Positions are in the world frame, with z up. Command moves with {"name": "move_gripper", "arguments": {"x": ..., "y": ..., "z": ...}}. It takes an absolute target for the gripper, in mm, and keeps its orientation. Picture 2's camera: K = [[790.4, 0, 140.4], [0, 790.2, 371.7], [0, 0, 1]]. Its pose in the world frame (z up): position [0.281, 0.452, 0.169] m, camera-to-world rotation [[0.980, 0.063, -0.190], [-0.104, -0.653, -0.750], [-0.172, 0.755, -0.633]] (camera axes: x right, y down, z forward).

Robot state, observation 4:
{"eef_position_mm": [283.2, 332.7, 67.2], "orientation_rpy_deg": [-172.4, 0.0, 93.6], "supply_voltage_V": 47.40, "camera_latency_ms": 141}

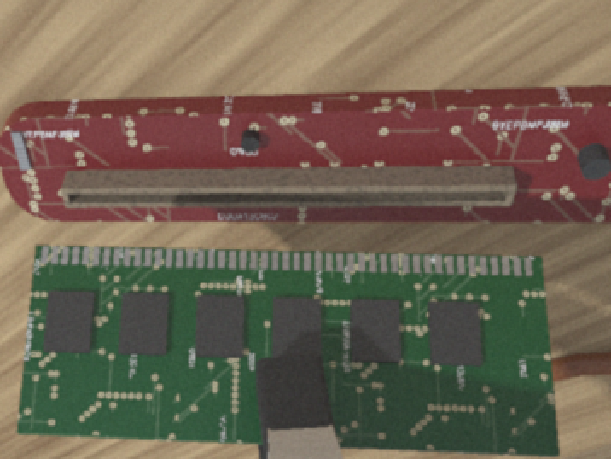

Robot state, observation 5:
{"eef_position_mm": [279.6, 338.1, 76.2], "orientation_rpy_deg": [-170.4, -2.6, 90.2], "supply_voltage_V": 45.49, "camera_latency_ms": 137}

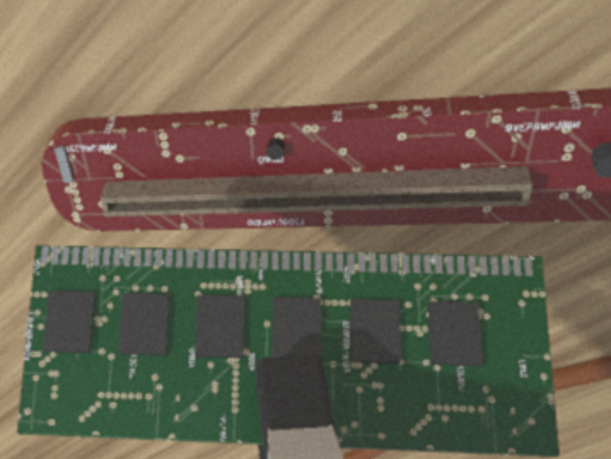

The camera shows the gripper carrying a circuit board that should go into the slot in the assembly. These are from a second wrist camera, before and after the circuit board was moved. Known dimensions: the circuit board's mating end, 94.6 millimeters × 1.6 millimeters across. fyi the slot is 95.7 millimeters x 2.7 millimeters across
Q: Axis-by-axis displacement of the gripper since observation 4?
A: [-3.6, 5.4, 9.0]
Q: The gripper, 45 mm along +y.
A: {"name": "move_gripper", "arguments": {"x": 279.6, "y": 383.1, "z": 76.2}}
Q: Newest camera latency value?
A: 137 ms
